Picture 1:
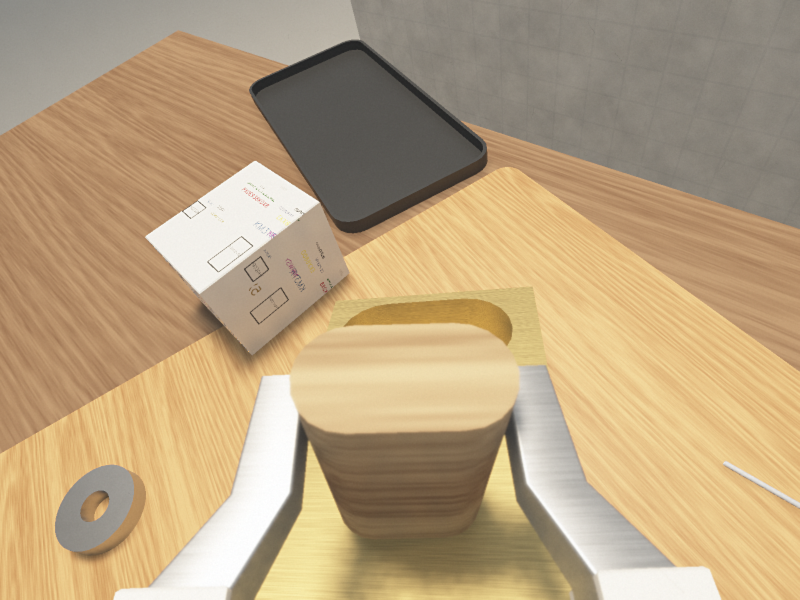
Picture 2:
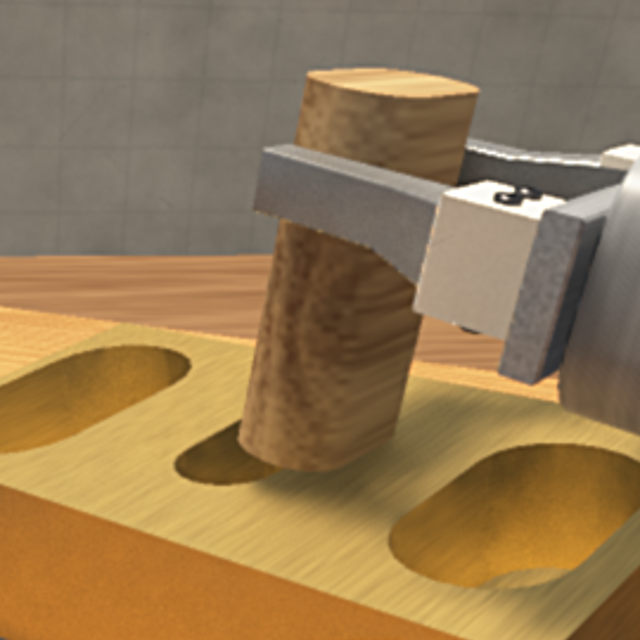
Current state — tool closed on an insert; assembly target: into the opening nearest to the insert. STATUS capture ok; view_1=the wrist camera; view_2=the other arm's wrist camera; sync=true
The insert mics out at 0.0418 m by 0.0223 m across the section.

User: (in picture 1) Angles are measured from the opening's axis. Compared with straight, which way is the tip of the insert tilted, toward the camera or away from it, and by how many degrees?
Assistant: Away from the camera, 13.5°

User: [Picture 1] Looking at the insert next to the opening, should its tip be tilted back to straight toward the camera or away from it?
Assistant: Its tip should be tilted back toward the camera.

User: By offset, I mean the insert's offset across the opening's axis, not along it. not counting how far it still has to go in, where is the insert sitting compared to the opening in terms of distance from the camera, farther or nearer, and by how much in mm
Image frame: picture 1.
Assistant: nearer, 14.2 mm

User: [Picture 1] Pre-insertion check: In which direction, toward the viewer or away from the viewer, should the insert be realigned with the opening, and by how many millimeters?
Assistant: Away from the viewer, 14.2 mm

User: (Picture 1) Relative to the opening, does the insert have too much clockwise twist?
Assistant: No.

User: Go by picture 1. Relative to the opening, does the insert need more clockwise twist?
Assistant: Yes.

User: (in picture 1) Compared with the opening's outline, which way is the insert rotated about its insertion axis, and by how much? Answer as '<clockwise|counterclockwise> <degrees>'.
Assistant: counterclockwise 5.1

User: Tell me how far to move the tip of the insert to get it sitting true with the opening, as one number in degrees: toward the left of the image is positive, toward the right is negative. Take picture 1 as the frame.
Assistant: -5.0°
